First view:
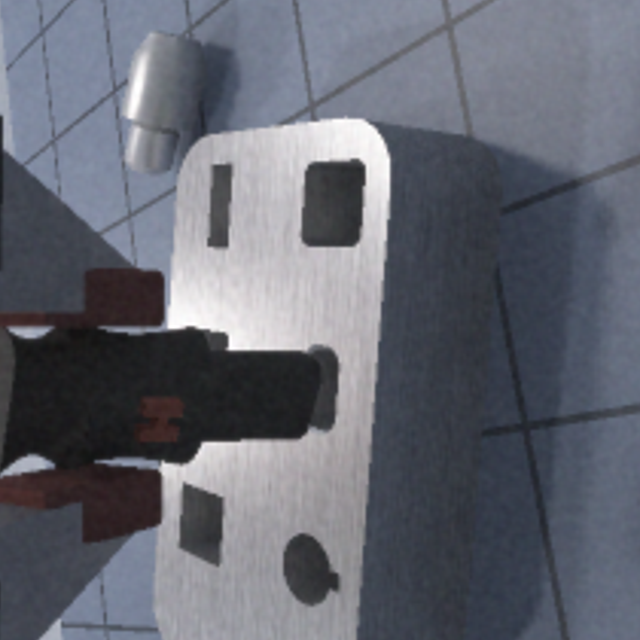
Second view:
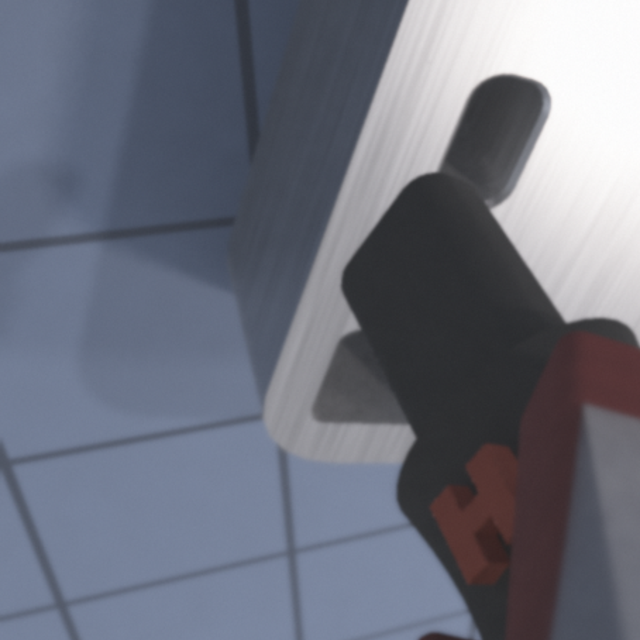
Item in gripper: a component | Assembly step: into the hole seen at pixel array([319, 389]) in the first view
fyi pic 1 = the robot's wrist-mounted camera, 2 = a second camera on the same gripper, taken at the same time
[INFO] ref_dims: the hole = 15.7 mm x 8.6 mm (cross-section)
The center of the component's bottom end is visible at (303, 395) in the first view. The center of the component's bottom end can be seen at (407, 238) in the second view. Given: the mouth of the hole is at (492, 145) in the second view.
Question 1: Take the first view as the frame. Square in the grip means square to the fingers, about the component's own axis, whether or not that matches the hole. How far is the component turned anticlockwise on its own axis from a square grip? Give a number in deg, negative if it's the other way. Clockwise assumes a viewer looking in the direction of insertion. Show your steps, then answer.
Across its tip, its midline runs from (293, 433) to (312, 356)
Square in the fingers, that would run from (301, 437) to (304, 353)
So it's rolled about 21° clockwise
=> -21

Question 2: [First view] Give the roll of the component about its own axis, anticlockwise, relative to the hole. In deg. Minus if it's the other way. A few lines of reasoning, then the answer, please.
Across its tip, its midline runs from (293, 433) to (312, 356)
Matched to the hole, that would run from (299, 437) to (306, 353)
So it's rolled about 16° clockwise
=> -16

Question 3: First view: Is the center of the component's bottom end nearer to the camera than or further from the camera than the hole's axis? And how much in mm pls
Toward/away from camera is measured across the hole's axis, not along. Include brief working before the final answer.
The first view: tip at (303, 395), hole at (319, 389)
The second view: tip at (407, 238), hole at (492, 145)
Let g be the gap along the axis, d the offset away from the first view's camera, and s the offset downward in the first view
s ≈ 1.0 mm
In the first view it looks 2.7 mm out along the axis: 0.73 g + 0.68 d = 2.7
In the second view it looks -10.6 mm across the axis (right is positive): 0.79 d + 0.61 s = -10.6
Solving: g = 16.9 mm, d = -14.2 mm
=> 14.2 mm nearer

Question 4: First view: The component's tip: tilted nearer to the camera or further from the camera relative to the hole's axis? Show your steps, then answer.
If it were straight, the component would be seen about 48° from end-on
It's seen about 55° from end-on
Its tail end leans 55 - 48 = 7° further from the camera, so its tip points nearer to the camera
=> Nearer

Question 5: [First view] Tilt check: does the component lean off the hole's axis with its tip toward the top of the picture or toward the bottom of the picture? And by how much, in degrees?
2° down

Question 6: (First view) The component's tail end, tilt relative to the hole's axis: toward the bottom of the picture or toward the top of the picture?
Up

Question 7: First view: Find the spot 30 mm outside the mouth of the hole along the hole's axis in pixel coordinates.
(192, 393)

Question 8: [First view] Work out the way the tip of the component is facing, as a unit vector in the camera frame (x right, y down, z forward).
[0.92, 0.02, 0.39]

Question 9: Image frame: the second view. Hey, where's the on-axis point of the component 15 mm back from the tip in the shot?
(476, 356)

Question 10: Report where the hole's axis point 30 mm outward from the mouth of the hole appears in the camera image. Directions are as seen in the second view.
(599, 337)

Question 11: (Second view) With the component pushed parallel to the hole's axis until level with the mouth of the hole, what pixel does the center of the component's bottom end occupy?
(362, 132)

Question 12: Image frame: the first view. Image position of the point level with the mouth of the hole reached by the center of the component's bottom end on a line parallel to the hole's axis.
(374, 392)

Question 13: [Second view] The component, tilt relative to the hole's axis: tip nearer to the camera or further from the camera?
Nearer

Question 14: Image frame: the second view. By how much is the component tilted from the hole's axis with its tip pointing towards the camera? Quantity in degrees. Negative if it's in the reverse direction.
5
